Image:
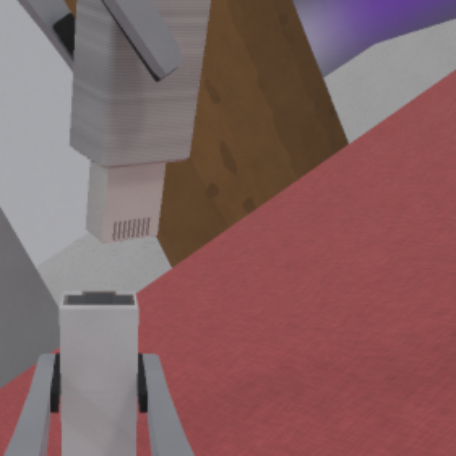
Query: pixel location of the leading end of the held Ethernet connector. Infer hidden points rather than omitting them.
(121, 233)
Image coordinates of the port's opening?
(98, 299)
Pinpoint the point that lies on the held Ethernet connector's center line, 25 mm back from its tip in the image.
(134, 94)
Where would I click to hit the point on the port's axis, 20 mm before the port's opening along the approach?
(98, 192)
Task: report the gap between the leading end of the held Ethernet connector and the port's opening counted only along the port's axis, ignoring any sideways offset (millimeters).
12.6 mm
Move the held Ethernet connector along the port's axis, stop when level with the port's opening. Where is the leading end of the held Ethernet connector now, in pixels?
(120, 299)
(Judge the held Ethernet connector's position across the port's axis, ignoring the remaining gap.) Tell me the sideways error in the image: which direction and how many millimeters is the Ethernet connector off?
Right, 4.1 mm
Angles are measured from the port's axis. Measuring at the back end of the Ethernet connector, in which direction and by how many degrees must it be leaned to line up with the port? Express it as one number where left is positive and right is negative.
+4.3°
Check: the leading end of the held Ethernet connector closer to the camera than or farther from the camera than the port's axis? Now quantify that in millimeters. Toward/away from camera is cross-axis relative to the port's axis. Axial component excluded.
farther, 0.4 mm
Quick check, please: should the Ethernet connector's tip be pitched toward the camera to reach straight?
Yes
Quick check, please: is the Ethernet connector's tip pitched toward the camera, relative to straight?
No
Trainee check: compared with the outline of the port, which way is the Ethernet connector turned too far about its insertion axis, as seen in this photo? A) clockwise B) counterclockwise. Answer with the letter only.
B
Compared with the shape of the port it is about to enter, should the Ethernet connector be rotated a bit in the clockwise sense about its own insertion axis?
Yes
